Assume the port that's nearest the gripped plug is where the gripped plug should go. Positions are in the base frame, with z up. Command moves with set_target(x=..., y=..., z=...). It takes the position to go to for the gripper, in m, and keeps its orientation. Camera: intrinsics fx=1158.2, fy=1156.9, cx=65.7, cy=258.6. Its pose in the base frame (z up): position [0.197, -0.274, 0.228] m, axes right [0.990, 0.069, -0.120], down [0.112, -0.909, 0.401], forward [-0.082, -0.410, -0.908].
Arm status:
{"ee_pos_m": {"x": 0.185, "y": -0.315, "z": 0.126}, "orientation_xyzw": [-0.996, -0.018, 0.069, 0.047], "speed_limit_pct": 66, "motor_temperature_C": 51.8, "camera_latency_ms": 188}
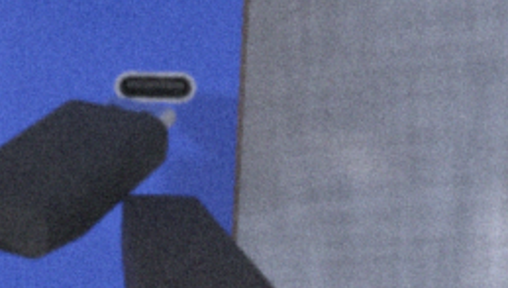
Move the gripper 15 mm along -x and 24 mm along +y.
set_target(x=0.170, y=-0.291, z=0.126)

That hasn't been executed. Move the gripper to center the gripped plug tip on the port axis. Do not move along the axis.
set_target(x=0.186, y=-0.317, z=0.126)
